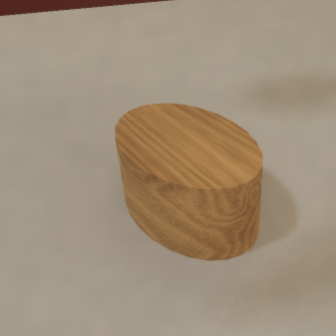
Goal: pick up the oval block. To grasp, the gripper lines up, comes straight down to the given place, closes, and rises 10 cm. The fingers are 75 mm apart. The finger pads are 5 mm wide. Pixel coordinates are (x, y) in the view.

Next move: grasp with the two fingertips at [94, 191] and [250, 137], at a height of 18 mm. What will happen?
It's held firmly, and lifts cleanly.
